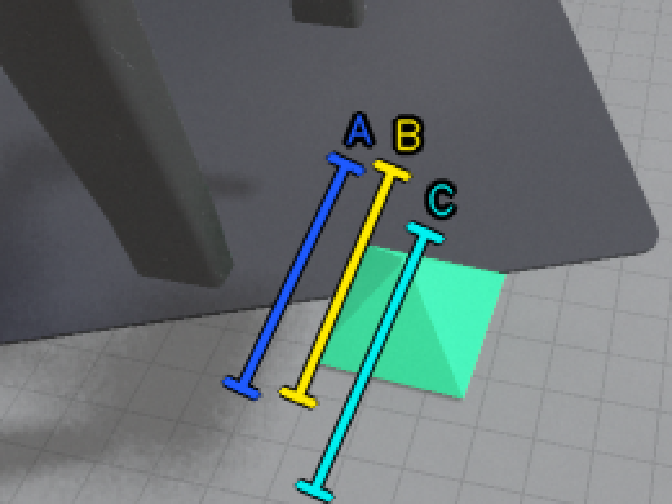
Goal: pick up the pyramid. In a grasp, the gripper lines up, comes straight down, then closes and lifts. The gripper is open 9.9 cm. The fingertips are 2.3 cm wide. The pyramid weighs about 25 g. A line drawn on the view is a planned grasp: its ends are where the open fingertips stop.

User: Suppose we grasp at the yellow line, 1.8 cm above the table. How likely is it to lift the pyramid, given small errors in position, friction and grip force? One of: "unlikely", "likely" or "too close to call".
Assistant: unlikely
